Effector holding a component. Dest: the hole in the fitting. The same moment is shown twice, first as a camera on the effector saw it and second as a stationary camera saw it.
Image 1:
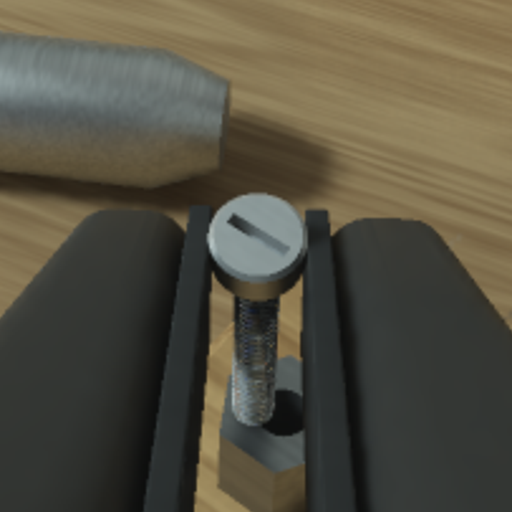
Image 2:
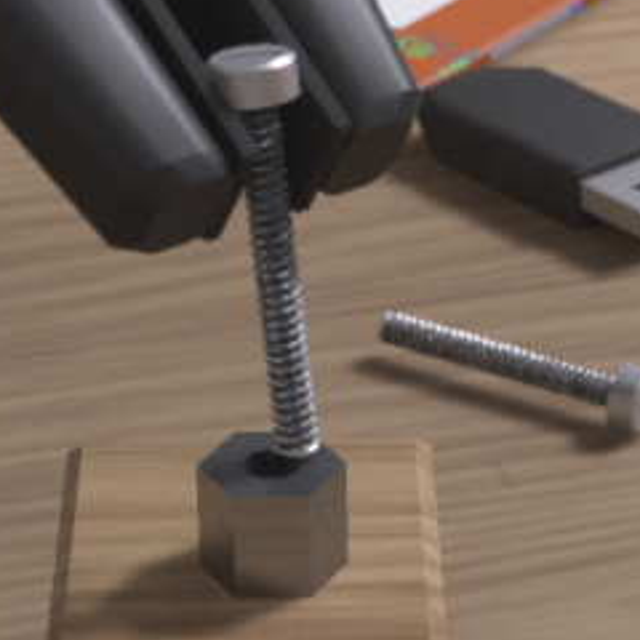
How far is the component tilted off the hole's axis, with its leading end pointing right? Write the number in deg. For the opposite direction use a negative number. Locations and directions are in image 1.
0

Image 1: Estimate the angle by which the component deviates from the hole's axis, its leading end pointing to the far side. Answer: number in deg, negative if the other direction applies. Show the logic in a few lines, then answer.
If it were straight, the component would be seen about 31° from end-on
It's seen about 21° from end-on
Its tail end leans 31 - 21 = 10° to the near side, so its leading end points to the far side
So: 10
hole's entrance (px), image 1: [282, 412]
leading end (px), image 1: [253, 407]
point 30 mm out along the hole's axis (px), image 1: [304, 137]
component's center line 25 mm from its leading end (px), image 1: [257, 248]
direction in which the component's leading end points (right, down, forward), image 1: [0.05, 0.52, 0.85]
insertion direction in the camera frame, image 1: [0.03, 0.66, 0.75]
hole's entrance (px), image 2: [271, 464]
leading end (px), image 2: [298, 449]
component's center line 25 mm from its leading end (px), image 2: [253, 82]
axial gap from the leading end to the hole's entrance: 0.4 mm
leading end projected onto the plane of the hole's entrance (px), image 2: [298, 454]
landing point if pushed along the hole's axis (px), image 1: [253, 410]

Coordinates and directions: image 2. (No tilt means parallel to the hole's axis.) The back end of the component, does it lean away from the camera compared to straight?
Yes

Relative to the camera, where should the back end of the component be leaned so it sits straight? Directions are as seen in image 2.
Toward the camera
